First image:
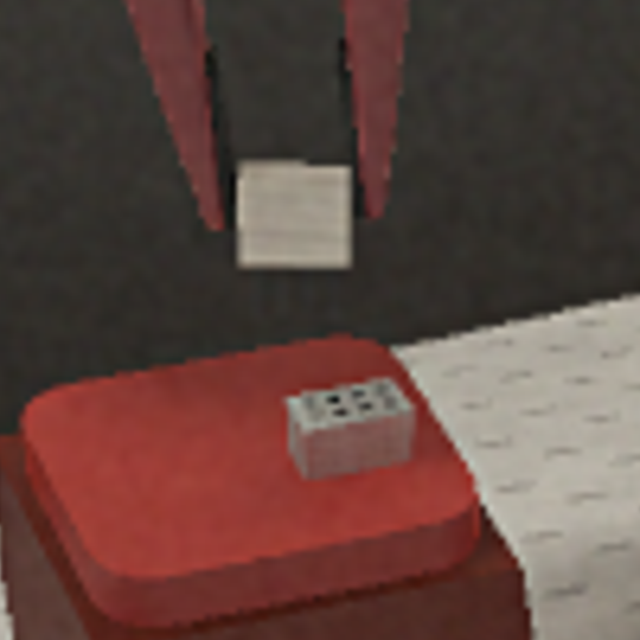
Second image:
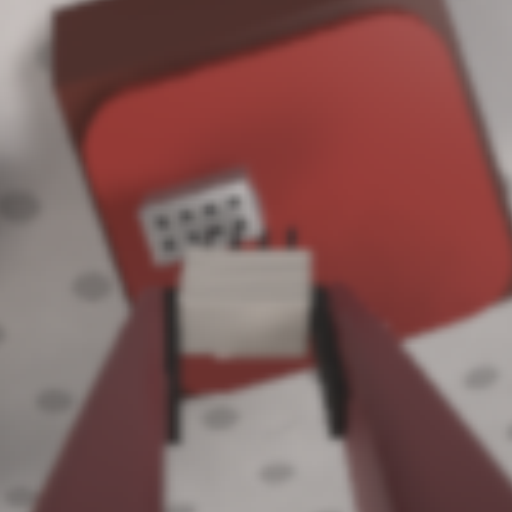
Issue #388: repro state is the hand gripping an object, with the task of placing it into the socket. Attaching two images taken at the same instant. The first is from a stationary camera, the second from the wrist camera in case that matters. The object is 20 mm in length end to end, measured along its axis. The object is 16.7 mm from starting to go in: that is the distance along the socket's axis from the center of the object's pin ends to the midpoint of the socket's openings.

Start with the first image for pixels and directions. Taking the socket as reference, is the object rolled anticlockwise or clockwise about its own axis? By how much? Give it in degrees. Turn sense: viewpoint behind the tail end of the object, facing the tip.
Clockwise, 18.4°
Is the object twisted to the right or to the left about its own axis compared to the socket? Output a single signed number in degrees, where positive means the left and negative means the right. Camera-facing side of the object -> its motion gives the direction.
18.4
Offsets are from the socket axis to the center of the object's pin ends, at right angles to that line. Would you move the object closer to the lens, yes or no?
No
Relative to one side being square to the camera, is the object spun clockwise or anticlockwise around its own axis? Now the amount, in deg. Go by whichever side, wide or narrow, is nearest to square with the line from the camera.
Can't tell exactly from this view: probably between 18.0° clockwise and 15.0° anticlockwise. A closer look or another angle would help.
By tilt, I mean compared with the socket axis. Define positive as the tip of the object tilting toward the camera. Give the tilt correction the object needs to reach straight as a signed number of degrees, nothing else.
-15.4
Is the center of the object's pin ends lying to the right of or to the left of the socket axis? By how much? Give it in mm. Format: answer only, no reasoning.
Left, 6.9 mm
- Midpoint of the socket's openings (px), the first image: (349, 402)
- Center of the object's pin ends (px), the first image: (295, 312)
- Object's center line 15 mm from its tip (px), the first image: (294, 207)
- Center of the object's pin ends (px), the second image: (250, 242)
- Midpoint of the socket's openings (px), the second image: (201, 223)
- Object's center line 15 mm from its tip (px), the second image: (245, 306)
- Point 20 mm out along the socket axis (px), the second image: (196, 266)
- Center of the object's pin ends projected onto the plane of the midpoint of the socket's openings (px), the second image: (250, 208)
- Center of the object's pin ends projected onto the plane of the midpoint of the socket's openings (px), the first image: (299, 412)
